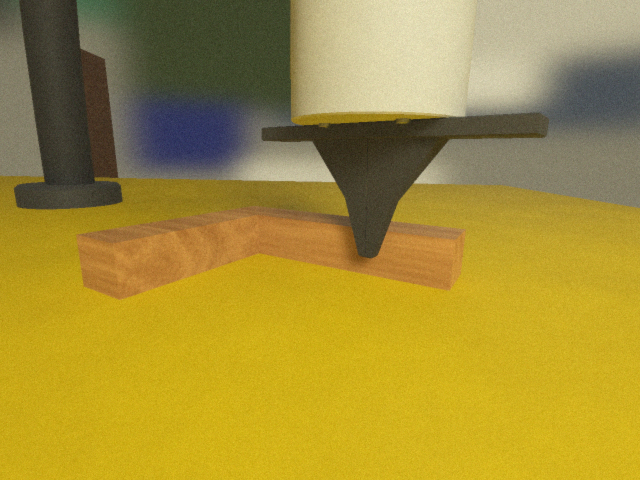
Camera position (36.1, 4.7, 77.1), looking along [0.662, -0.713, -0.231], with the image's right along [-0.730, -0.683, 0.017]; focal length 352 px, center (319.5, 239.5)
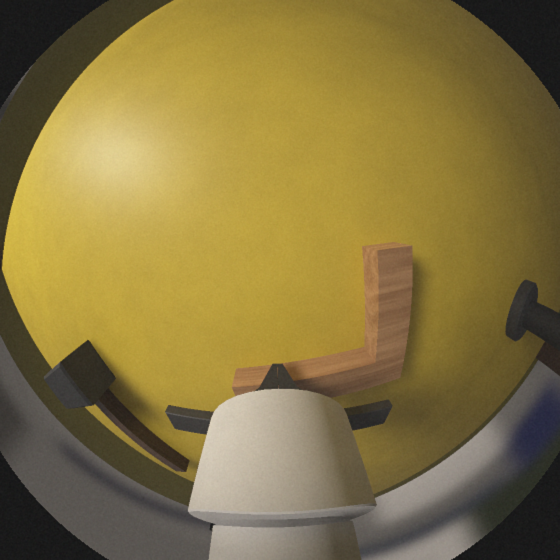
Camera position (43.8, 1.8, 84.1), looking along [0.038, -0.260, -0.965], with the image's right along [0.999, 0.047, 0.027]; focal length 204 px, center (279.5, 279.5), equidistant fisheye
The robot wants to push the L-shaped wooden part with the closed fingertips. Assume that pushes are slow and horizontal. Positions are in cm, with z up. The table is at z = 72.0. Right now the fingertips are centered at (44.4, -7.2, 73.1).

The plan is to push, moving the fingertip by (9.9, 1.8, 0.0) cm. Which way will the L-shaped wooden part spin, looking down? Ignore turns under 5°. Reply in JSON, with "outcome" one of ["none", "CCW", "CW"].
{"outcome": "none"}

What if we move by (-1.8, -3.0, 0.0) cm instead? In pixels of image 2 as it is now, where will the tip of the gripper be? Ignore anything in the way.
(251, 393)

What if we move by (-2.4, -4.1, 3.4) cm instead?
(239, 437)
